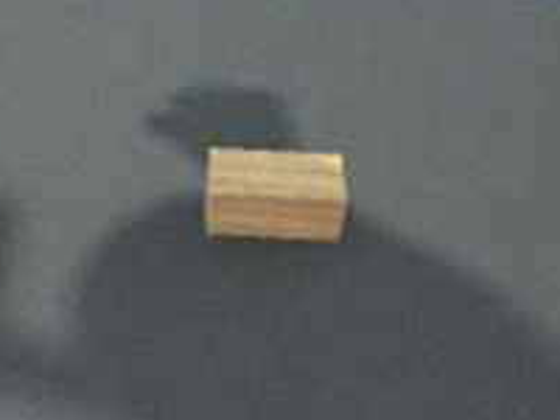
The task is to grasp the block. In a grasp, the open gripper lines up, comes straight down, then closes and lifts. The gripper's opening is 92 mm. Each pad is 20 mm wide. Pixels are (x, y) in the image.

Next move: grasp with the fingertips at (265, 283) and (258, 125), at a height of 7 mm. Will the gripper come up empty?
No
